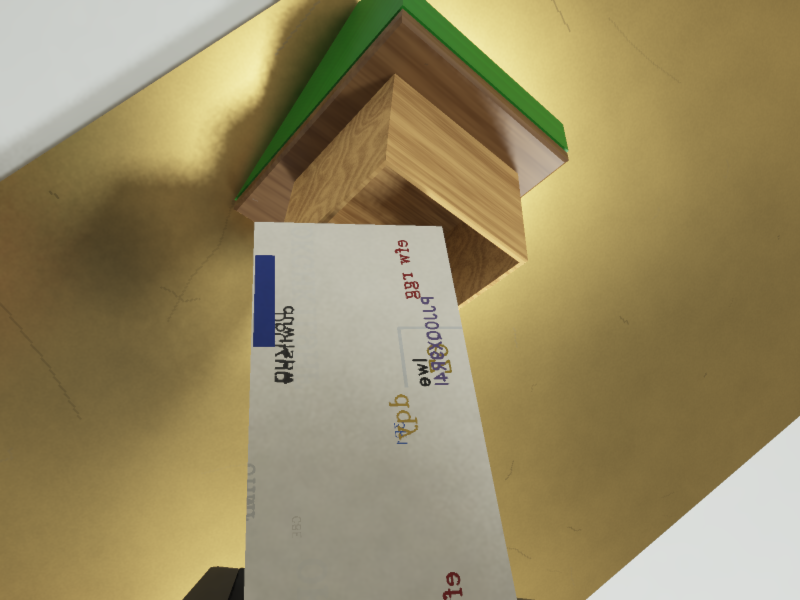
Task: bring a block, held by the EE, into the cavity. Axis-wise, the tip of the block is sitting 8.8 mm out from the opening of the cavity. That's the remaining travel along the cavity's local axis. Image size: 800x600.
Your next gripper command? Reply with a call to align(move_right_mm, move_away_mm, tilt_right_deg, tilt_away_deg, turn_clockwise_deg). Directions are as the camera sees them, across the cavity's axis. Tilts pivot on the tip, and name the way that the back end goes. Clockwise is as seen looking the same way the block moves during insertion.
align(10.5, 1.8, -10, -5, 32)
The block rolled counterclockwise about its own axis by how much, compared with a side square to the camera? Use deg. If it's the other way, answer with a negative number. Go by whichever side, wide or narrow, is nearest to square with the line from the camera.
-7
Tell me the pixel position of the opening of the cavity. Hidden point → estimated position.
[397, 265]
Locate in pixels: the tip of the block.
[343, 283]
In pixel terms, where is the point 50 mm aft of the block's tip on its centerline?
[362, 540]
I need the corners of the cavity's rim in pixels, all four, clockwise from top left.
[280, 268], [386, 165], [519, 262], [406, 342]
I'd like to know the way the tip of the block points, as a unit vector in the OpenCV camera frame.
[-0.11, -0.79, 0.60]
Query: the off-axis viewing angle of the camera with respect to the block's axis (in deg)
51 degrees
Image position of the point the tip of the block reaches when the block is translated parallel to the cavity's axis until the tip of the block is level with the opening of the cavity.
[347, 253]
